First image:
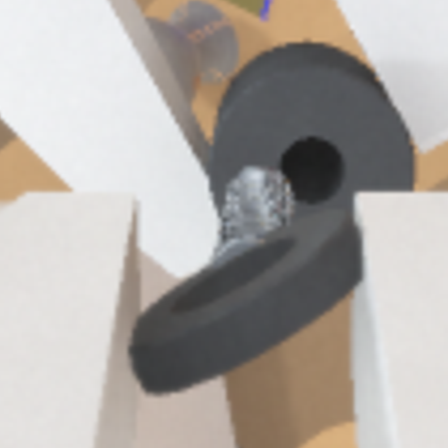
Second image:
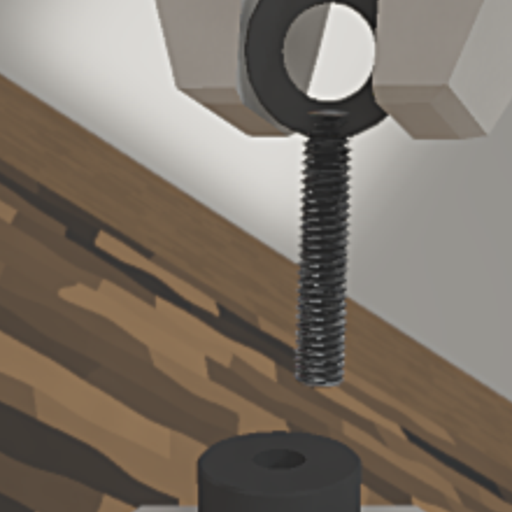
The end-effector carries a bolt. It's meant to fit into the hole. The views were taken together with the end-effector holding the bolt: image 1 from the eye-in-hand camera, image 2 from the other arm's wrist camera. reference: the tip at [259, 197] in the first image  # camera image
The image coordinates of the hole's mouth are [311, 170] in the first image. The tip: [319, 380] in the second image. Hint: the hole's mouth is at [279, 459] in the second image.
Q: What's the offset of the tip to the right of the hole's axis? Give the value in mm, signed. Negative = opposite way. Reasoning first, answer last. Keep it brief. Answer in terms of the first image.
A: Tip at [259, 197], hole at [311, 170]
Gap along the axis ≈ 10.8 mm
Pushed straight in, it lands at [259, 176]
Its miss has a component of 52.1 px left
Scale that way ≈ 10.29 px/mm
Offset = 52.1 / 10.29 = 5.1 mm
So: -5.1
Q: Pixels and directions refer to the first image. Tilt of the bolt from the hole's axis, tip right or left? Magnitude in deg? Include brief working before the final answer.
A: Tip at [259, 197]
30 mm back along its center line: [249, 274]
If it were straight, that would be at [258, 273]
The difference has a component of 8.8 px left
At about 13.71 px/mm, that's 8.8 / 13.71 = 0.6 mm
Its tail end leans asin(0.6 / 30) = 1° that way, so its tip points right
So: 1° right
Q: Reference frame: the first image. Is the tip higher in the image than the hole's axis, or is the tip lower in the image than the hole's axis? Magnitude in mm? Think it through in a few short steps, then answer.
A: Tip at [259, 197], hole at [311, 170]
Gap along the axis ≈ 10.8 mm
Pushed straight in, it lands at [259, 176]
Its miss has a component of 6.0 px toward the bottom of the picture
Scale that way ≈ 10.28 px/mm
Offset = 6.0 / 10.28 = 0.6 mm
So: 0.6 mm lower
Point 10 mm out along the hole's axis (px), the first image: [315, 189]
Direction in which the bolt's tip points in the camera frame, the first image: [0.01, -0.01, 1.00]
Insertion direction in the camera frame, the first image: [-0.01, -0.01, 1.00]
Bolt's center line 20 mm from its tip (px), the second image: [324, 210]
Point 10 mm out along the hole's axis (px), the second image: [279, 381]
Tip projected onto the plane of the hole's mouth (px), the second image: [318, 465]
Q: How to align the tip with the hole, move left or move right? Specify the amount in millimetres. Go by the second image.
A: 4.8 mm left
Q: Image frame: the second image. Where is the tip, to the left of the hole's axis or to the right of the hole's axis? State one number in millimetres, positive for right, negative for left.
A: 4.8
